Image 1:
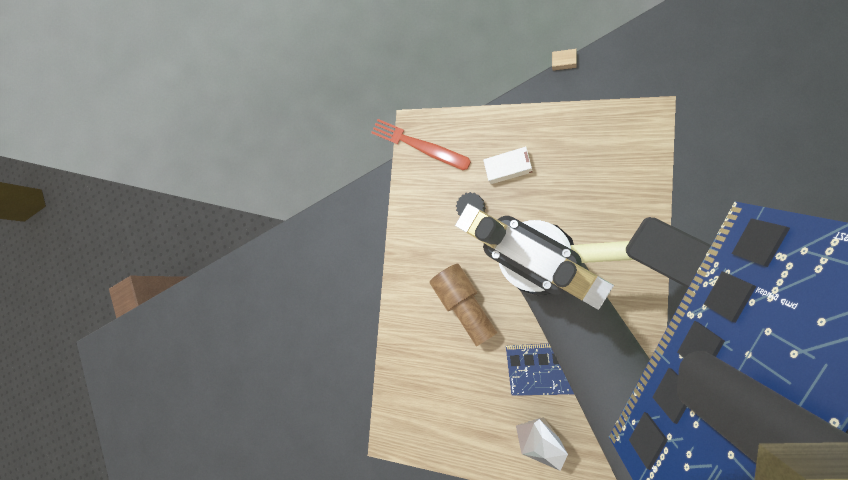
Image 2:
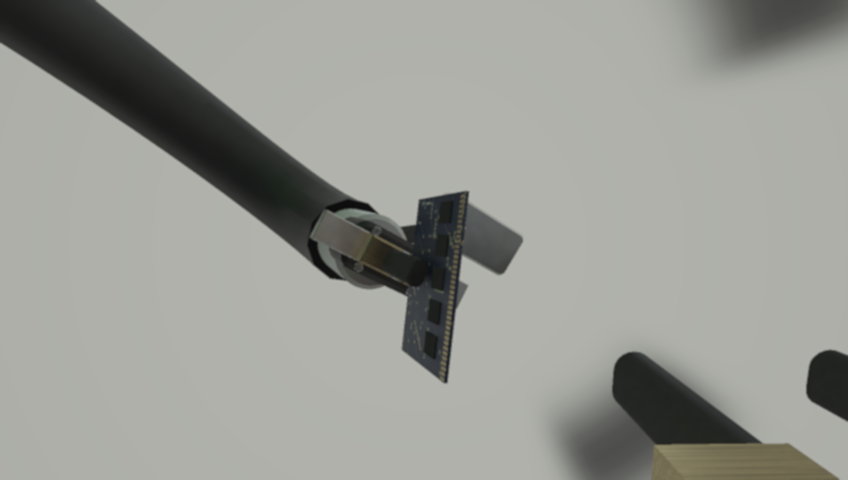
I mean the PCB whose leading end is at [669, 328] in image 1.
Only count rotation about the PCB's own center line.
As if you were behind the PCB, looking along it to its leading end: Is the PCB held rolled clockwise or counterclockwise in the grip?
Clockwise
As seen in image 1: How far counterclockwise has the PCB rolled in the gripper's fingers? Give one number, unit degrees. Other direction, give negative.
-19.6
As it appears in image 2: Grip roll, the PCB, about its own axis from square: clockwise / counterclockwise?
Counterclockwise
